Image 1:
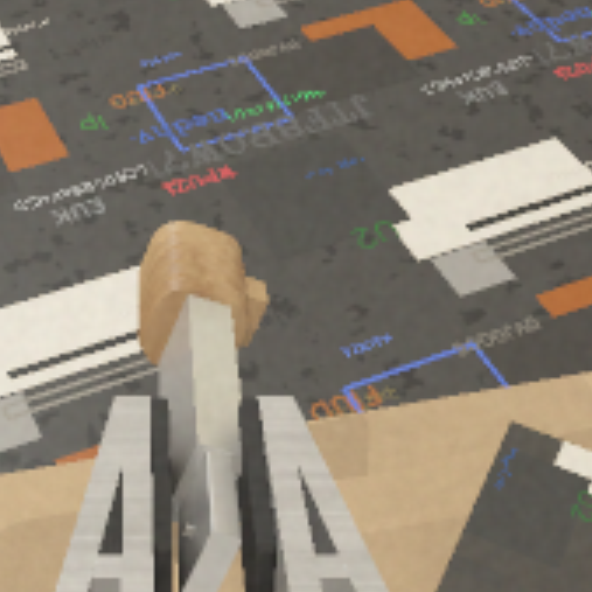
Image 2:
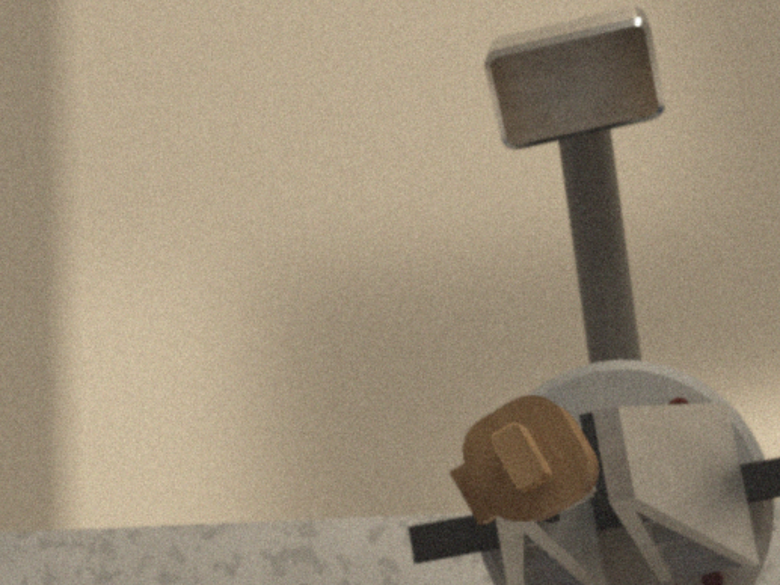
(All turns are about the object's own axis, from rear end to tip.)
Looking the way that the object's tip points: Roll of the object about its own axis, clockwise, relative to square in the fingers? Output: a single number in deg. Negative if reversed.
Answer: +19
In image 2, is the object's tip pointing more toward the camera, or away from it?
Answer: toward
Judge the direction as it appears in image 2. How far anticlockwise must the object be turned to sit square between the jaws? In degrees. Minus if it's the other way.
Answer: -19
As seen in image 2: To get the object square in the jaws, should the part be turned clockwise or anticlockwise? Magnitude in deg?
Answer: clockwise, 19 deg
